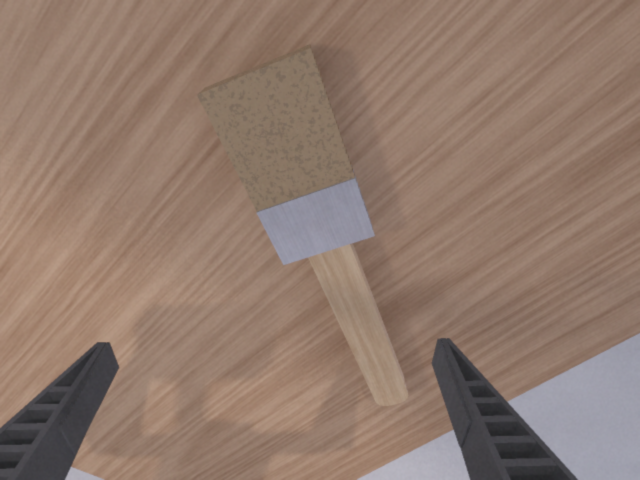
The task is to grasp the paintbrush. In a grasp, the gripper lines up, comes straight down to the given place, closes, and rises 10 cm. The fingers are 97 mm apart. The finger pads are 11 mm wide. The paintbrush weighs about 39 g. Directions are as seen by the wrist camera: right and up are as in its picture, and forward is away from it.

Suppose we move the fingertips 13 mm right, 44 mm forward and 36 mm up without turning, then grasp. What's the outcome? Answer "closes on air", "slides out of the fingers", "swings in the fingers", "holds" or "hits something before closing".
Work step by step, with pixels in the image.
Open fingertips: [201, 235] and [433, 235]
Their height above the table: 4 mm
Way in: clear.
The fingers overlap it by 9 mm from their tips.
Width at the pads: 41 mm
Once gripped, the pads press on it about 10° from head-on.
Weight: about 39 g
Center of mass: [330, 248], 6 mm horizontally from the middle of where it's gripped
The pads can hold that.
Answer: holds
